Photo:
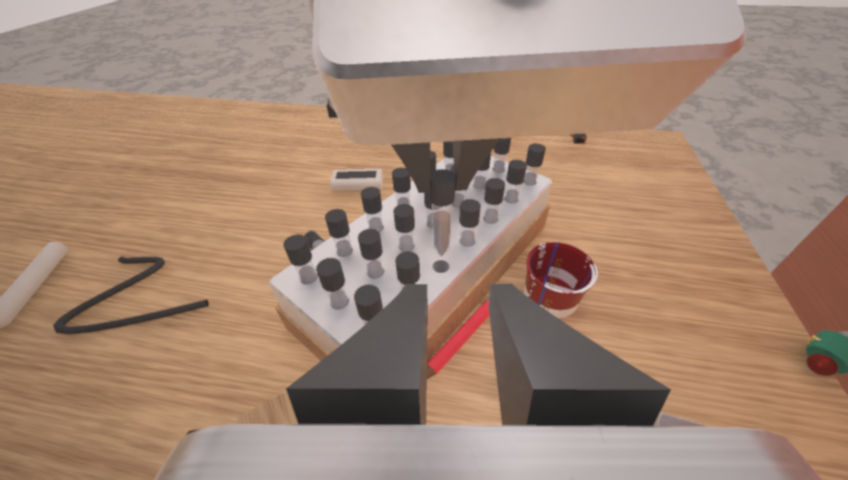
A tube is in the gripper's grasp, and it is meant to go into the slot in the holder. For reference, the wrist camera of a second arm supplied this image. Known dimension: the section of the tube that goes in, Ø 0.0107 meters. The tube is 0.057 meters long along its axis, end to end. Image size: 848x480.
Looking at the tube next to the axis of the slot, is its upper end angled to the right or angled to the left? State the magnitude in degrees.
0 deg
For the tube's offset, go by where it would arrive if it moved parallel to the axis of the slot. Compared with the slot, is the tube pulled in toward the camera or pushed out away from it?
Pulled in
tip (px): (441, 255)
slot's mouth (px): (440, 266)
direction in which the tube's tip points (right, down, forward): [0.02, 0.72, 0.70]
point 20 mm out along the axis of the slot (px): (441, 244)
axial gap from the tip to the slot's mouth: 17.2 mm
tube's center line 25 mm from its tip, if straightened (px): (441, 224)
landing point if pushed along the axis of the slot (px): (441, 274)
